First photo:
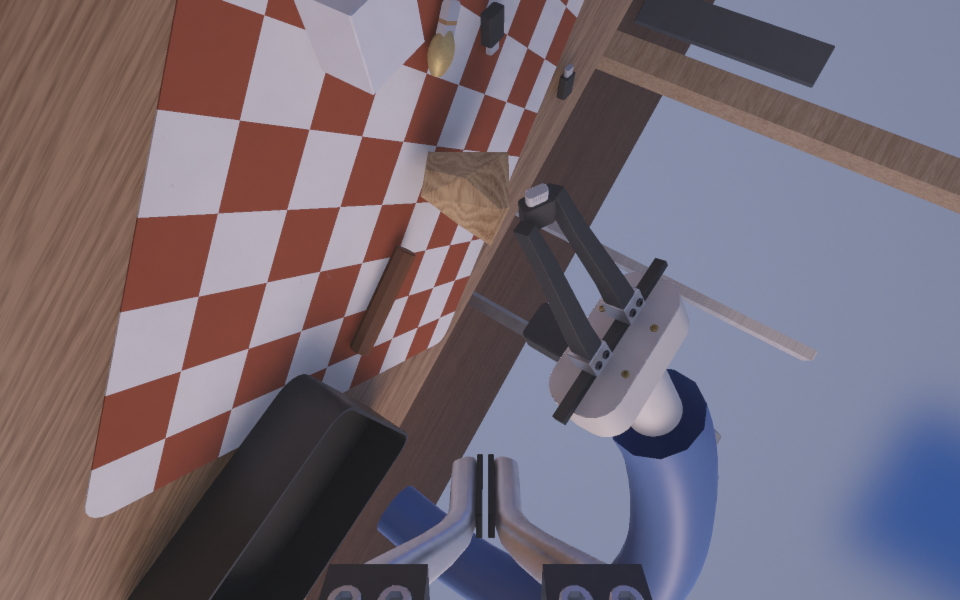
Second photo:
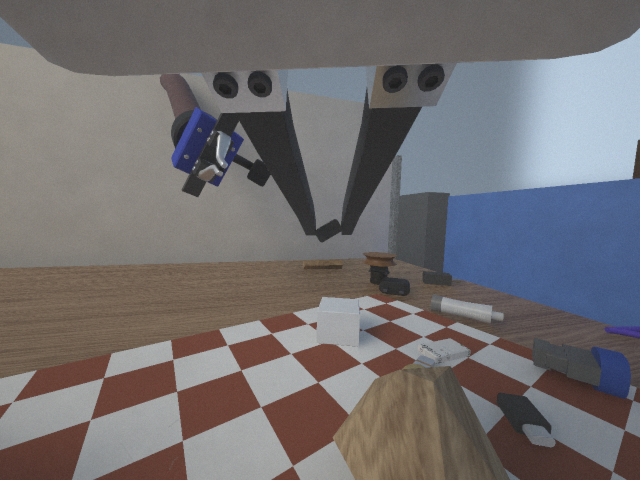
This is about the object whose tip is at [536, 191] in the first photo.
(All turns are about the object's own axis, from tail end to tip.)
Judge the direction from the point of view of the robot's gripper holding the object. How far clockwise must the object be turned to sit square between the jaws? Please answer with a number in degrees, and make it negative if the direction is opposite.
30.0
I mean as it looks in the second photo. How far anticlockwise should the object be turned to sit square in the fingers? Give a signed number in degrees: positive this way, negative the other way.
-30.0
